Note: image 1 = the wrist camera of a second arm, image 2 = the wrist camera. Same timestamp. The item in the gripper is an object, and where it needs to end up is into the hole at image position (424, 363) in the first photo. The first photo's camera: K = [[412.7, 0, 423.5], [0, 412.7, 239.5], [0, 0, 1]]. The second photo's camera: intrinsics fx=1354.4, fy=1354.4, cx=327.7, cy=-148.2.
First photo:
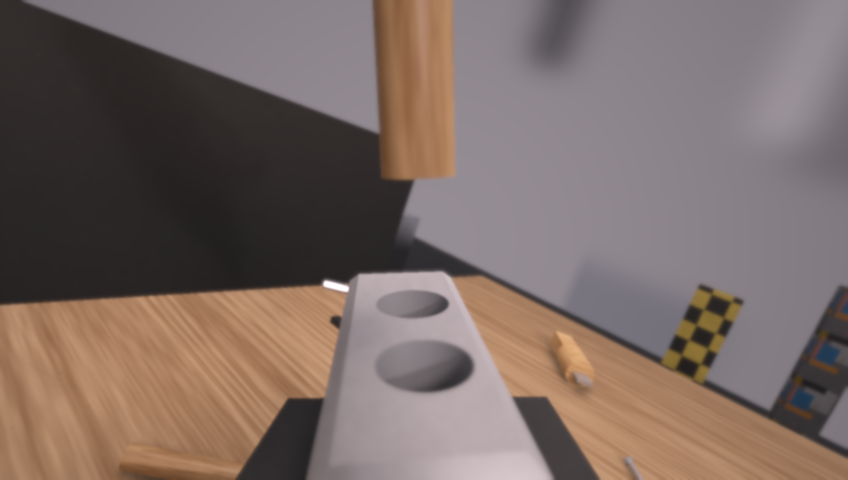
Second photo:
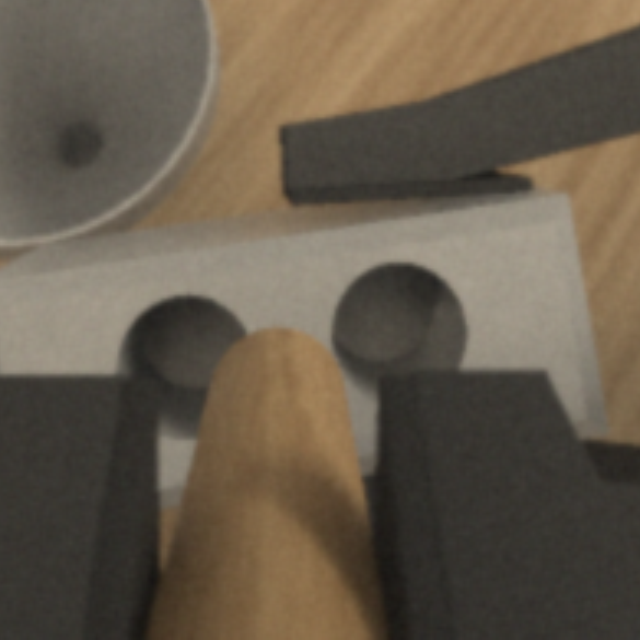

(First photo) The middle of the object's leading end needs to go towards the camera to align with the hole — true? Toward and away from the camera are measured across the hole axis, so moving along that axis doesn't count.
Yes
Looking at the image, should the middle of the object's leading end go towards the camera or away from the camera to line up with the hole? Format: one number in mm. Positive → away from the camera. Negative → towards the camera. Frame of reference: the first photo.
-11.9
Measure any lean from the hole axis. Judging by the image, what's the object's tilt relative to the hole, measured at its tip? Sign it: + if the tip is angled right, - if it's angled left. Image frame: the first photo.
2°
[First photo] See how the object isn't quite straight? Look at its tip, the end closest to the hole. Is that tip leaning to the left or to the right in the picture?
Right
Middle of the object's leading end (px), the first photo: (418, 176)
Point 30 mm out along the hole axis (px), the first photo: (424, 127)
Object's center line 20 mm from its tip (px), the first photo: (413, 27)
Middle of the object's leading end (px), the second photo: (277, 398)
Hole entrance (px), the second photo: (399, 332)
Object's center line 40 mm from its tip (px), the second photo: (270, 589)
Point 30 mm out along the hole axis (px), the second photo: (437, 395)
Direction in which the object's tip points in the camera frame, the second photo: [-0.03, 0.16, 0.99]
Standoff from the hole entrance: 23.4 mm
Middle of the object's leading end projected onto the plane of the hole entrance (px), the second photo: (275, 348)
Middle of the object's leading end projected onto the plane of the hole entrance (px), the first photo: (418, 323)
